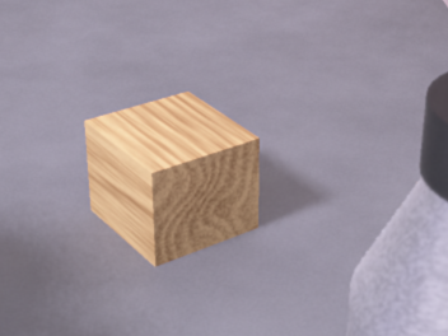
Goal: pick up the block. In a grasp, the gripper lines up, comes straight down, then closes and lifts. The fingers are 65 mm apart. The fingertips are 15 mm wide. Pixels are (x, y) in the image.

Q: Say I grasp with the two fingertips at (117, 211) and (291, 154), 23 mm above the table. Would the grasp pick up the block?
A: Yes.
